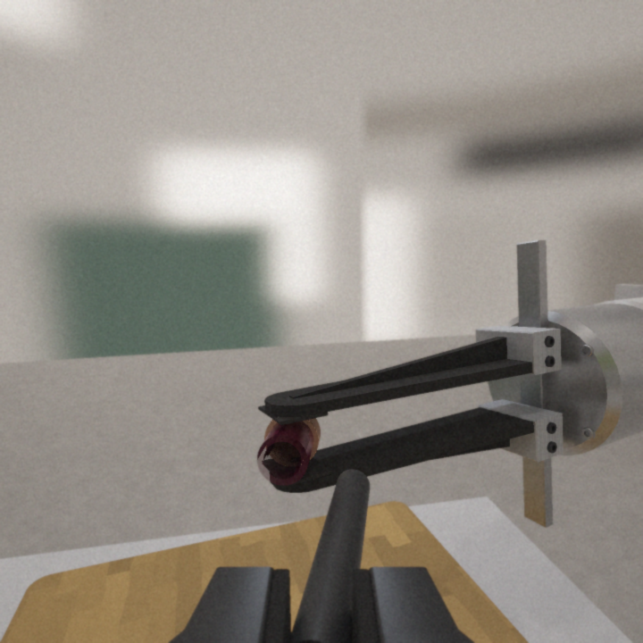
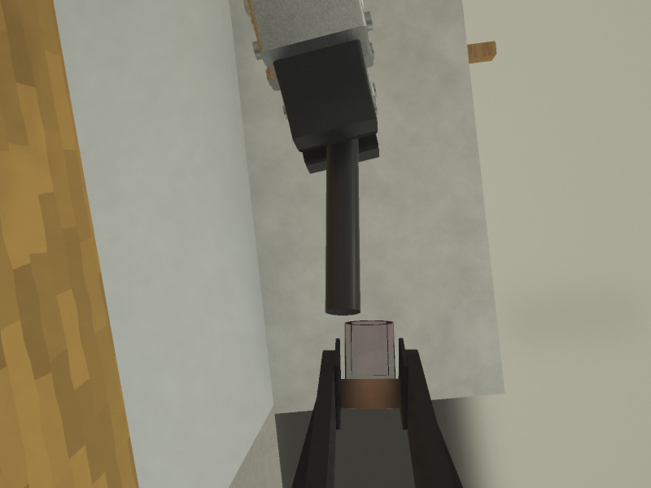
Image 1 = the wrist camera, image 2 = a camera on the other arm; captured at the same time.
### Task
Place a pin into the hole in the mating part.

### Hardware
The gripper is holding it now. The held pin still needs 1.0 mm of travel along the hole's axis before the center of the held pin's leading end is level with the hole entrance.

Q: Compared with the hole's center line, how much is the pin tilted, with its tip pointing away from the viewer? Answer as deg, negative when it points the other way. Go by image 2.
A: -5.0
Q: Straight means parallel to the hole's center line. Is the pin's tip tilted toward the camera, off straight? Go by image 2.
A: Yes.
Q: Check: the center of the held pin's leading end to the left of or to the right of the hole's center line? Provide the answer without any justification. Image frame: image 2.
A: Left
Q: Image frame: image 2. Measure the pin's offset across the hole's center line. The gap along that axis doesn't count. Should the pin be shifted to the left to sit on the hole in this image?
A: No
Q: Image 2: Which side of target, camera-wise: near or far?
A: Near.
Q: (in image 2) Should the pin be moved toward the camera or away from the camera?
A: away from the camera
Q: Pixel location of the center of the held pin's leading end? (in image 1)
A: [353, 485]
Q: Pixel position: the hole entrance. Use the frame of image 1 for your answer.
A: [282, 460]
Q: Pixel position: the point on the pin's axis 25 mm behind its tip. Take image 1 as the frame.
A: [342, 537]
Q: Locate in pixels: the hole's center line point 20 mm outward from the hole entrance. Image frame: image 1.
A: [267, 494]
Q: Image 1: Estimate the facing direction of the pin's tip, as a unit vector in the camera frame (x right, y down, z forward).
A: [0.17, -0.07, 0.98]
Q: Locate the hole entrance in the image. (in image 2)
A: [368, 322]
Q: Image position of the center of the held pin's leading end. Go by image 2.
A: [342, 312]
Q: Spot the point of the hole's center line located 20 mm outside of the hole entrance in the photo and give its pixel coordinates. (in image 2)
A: [367, 256]
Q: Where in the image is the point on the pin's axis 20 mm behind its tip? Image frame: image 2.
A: [342, 240]
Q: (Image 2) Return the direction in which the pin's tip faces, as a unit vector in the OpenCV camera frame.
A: [-0.01, 0.95, -0.32]
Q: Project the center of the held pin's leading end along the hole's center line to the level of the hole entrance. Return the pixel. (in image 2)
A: [342, 315]
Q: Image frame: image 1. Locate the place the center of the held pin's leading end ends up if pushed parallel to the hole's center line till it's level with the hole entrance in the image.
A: [353, 483]
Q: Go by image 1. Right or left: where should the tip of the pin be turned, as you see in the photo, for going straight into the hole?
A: left
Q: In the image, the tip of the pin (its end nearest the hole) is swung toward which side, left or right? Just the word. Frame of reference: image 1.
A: right
